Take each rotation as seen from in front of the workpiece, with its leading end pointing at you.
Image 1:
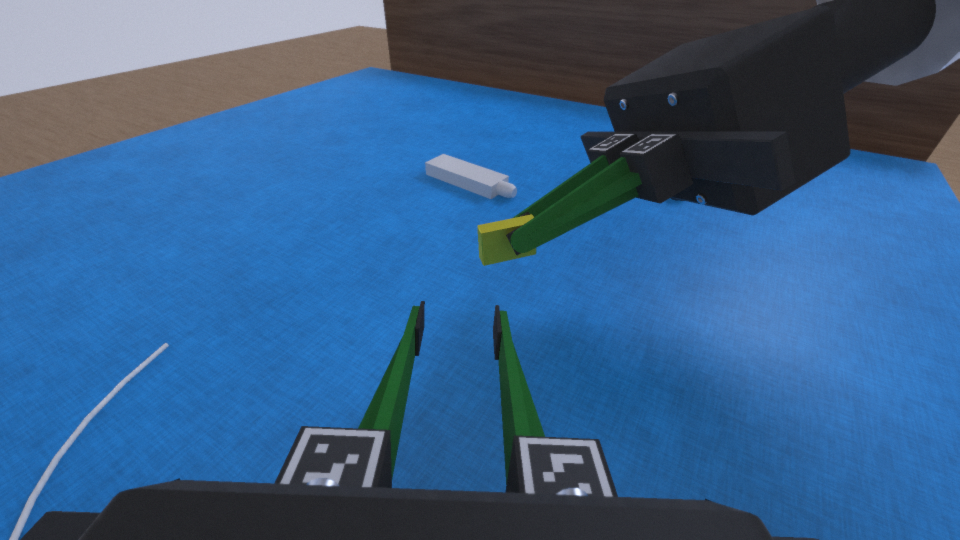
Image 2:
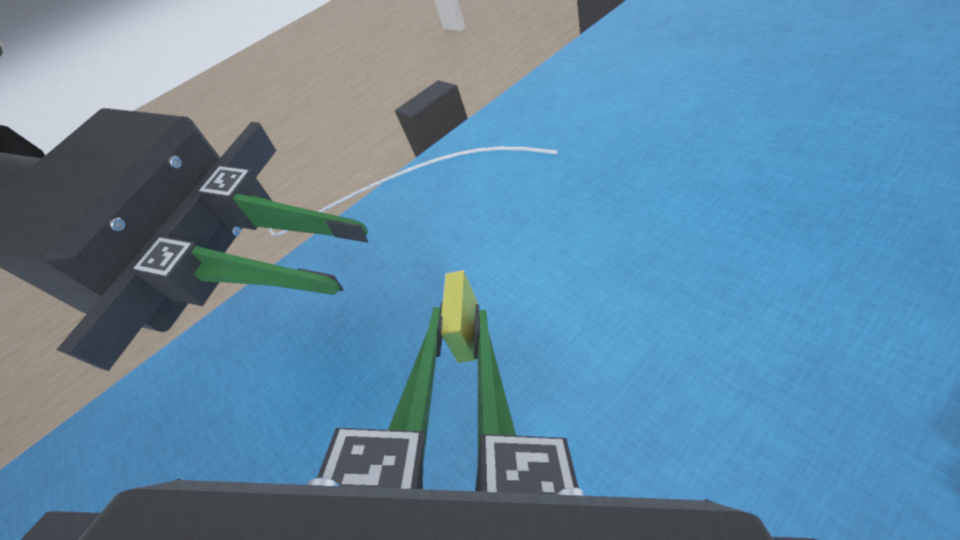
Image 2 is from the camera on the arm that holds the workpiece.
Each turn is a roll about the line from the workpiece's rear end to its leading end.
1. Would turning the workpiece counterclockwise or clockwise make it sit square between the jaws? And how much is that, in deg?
20 degrees counterclockwise

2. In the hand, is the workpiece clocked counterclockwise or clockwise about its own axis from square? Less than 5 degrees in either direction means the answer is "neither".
clockwise
